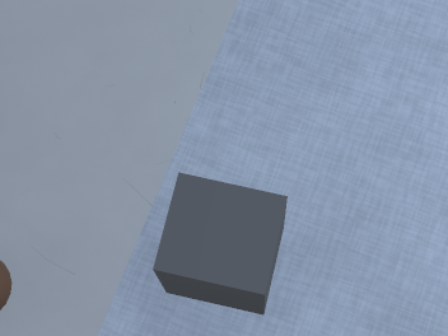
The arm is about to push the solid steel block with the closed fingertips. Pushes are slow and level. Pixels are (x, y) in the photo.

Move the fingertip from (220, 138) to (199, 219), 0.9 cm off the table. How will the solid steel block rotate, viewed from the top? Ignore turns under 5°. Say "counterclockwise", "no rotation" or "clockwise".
counterclockwise

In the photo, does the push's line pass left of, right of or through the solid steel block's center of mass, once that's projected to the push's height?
Left of it

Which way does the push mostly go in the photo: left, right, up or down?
down
